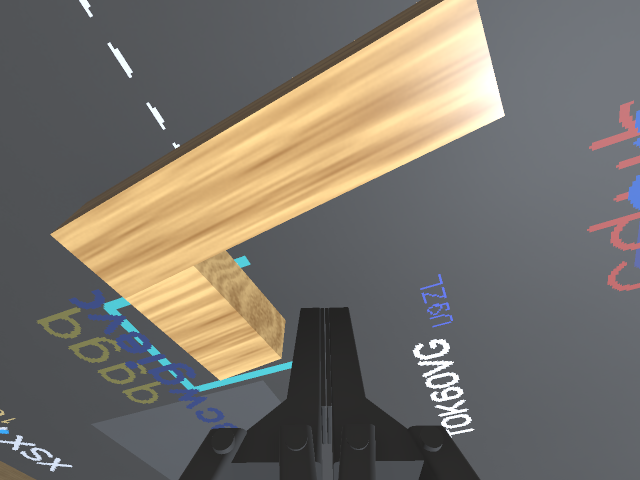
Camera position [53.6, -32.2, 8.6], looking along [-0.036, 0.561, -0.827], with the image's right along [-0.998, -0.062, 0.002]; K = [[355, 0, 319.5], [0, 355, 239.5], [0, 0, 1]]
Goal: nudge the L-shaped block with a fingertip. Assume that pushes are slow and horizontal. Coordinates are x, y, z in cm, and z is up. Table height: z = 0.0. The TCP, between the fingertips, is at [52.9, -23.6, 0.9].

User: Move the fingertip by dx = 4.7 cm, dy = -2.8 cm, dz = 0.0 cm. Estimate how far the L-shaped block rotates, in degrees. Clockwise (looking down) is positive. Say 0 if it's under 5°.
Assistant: 31
